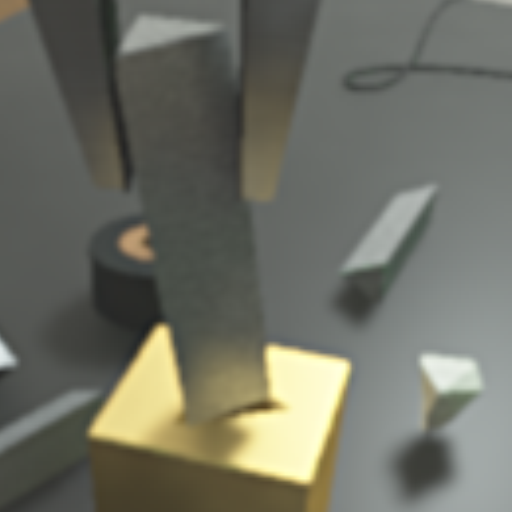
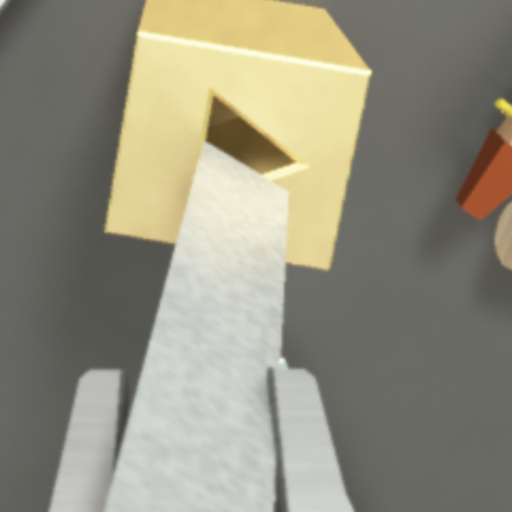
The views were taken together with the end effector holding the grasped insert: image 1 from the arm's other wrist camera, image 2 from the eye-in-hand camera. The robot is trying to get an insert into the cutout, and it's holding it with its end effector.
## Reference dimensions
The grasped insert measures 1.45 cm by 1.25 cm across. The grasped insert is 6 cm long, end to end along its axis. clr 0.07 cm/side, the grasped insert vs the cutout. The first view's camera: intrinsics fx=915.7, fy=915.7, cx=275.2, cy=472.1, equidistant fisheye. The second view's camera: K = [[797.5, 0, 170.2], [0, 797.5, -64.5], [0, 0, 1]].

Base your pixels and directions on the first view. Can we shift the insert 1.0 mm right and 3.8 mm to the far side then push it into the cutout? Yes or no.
No. Swing the insert's tail end 9° right and 5° to the far side, pivoting on its leading end. Roll it 10° clockwise, as seen from its tail end. Then make that move, and slide it straight in.
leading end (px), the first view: [220, 397]
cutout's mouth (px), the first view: [226, 395]
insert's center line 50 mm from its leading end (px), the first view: [172, 106]
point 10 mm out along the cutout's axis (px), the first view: [228, 344]
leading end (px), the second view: [232, 186]
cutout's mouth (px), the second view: [235, 154]
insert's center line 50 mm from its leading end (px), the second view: [179, 484]
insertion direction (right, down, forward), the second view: [0.03, -0.13, 0.99]
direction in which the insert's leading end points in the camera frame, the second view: [0.17, -0.23, 0.96]
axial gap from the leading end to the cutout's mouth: 2.5 mm
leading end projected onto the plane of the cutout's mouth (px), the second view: [231, 178]
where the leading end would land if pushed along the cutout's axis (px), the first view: [219, 409]
